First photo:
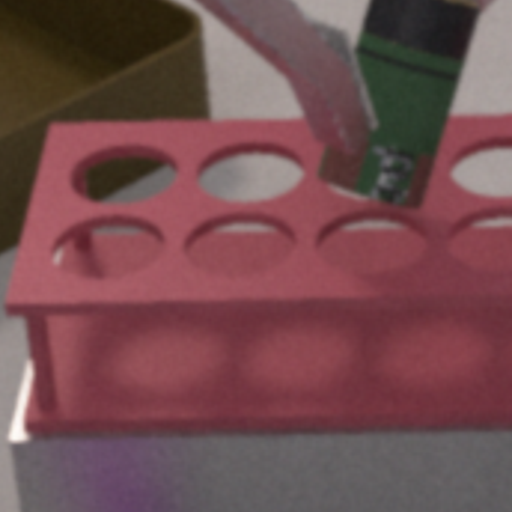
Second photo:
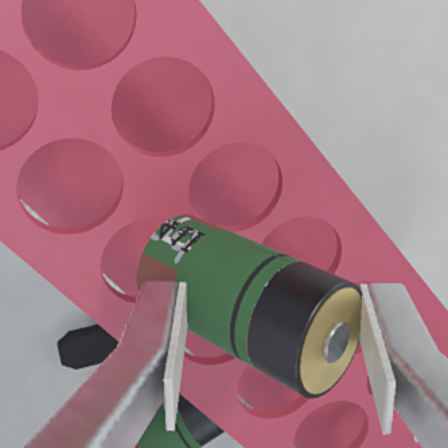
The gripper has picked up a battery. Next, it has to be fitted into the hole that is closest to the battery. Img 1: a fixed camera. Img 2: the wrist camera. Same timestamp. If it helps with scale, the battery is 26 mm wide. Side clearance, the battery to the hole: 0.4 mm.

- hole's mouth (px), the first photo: [371, 241]
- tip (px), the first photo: [368, 192]
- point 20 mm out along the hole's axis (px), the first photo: [366, 170]
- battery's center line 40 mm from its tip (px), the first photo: [417, 31]
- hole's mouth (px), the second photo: [149, 261]
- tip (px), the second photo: [173, 262]
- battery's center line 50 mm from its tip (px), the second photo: [333, 340]
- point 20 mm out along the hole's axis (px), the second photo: [161, 302]
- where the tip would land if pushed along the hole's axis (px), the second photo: [167, 244]
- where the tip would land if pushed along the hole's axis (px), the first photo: [370, 224]
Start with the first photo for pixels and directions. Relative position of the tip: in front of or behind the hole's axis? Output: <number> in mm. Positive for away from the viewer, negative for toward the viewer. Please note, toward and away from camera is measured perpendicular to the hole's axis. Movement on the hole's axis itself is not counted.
6.9
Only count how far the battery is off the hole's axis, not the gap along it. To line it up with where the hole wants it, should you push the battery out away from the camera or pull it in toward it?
Pull in
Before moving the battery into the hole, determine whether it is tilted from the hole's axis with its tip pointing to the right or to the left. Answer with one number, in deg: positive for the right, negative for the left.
-20
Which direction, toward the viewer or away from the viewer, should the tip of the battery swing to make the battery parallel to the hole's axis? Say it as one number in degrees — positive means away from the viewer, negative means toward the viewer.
26
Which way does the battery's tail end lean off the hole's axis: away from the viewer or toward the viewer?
away
